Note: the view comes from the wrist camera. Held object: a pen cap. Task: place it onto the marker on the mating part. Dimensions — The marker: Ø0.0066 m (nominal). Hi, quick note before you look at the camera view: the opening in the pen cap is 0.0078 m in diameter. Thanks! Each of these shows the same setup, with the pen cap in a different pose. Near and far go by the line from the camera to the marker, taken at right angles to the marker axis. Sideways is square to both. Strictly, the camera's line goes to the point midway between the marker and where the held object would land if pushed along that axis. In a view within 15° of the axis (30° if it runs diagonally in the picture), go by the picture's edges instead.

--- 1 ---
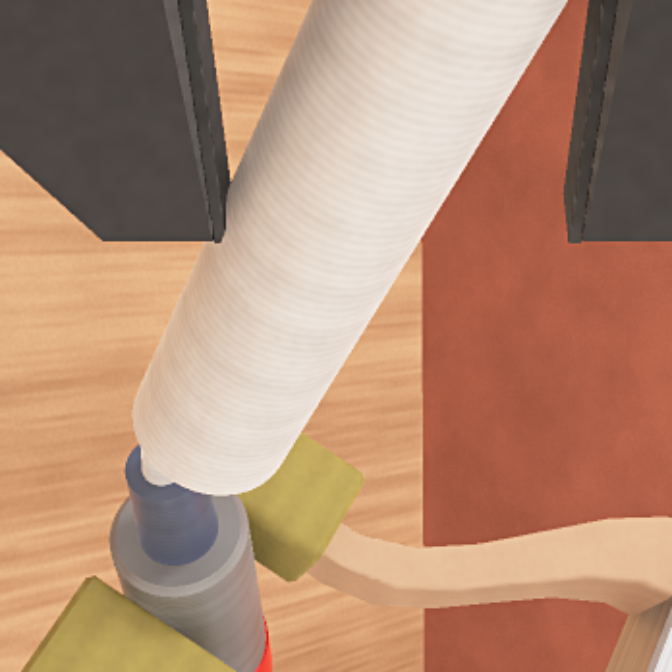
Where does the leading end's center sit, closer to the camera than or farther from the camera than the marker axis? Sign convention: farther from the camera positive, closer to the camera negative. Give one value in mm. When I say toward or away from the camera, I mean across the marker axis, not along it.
-3.9
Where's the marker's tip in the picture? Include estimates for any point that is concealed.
(152, 420)
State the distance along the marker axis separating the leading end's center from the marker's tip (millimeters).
3.5 mm

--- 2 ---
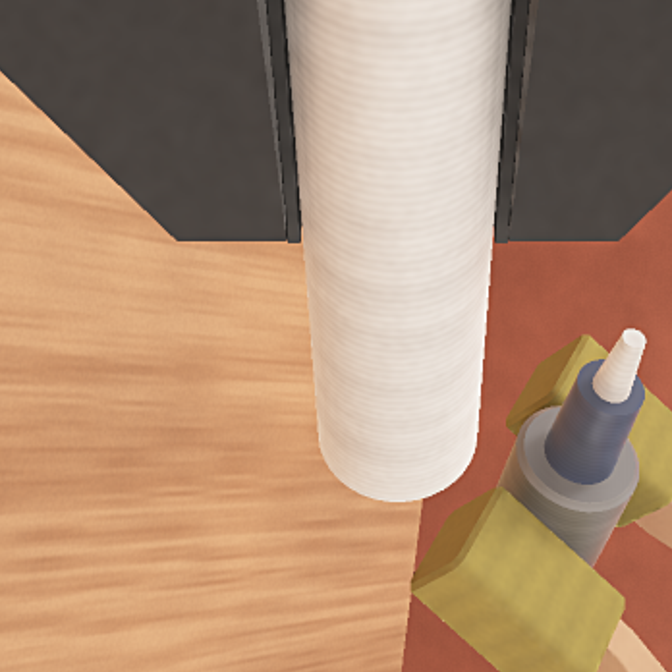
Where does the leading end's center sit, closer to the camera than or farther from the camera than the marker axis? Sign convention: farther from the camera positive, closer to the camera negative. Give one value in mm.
-20.2
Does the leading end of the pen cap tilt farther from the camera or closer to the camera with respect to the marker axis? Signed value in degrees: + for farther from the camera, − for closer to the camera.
7.4
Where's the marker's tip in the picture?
(634, 338)
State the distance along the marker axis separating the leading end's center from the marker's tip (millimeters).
2.5 mm

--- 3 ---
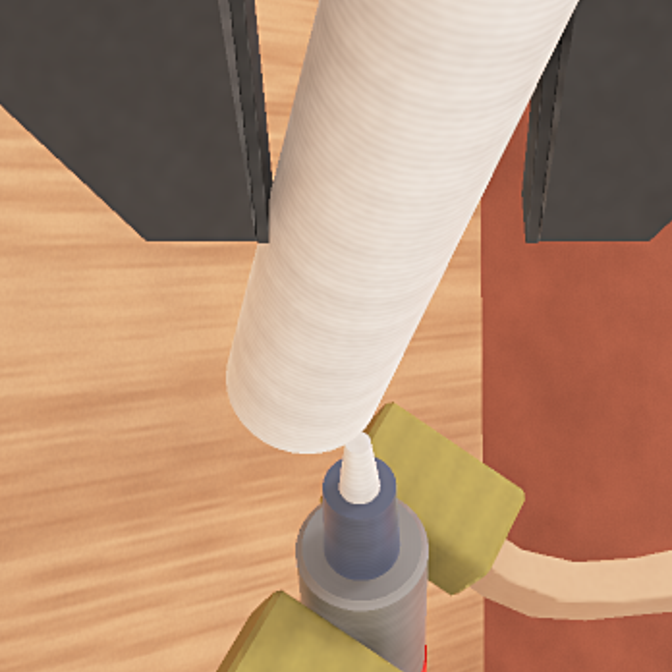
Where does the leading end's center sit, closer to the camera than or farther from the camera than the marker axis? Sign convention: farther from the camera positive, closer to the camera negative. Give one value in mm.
0.6
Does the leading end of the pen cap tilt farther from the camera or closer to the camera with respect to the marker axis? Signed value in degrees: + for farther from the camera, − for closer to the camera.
11.0
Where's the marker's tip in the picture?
(357, 442)
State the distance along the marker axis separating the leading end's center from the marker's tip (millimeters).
7.8 mm

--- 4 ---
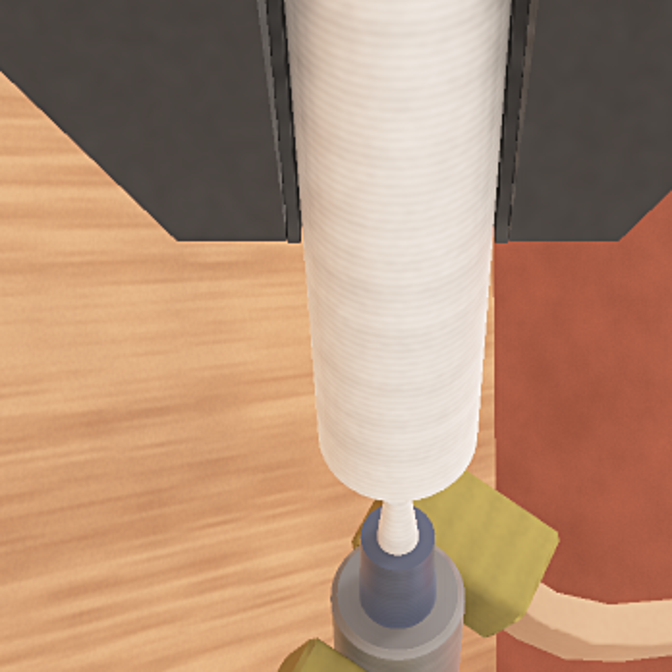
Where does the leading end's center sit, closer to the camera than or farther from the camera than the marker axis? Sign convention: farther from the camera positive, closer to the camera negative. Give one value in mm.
0.0
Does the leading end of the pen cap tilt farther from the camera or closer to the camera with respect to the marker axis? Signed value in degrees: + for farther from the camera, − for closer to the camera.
0.0
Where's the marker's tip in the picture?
(397, 494)
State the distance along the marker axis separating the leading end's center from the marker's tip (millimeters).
8.7 mm

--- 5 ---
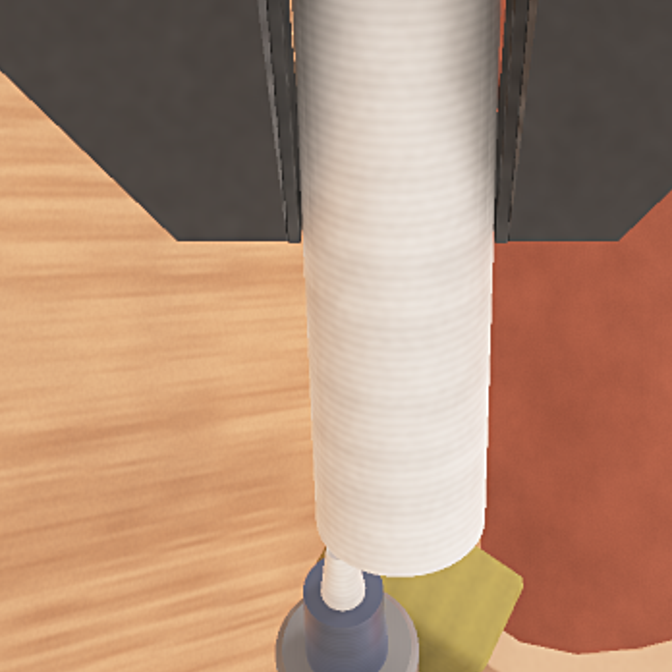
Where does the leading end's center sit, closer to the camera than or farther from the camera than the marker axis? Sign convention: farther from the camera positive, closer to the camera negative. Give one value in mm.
-0.9
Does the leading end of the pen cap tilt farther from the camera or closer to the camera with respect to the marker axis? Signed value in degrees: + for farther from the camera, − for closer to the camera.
-18.7
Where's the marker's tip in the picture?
(340, 547)
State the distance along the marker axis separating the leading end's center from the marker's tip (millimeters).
5.3 mm

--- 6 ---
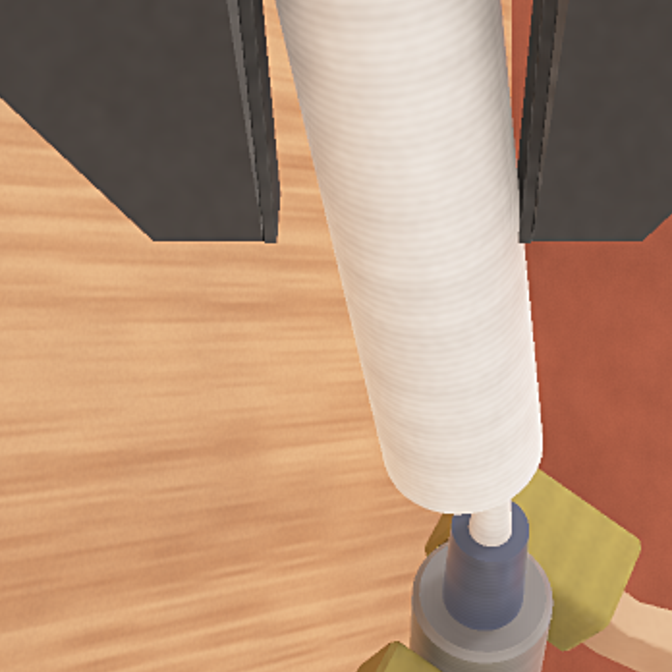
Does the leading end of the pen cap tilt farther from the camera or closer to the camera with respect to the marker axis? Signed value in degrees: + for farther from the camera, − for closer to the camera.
1.3
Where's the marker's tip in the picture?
(496, 478)
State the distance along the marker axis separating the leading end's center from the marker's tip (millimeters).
3.7 mm
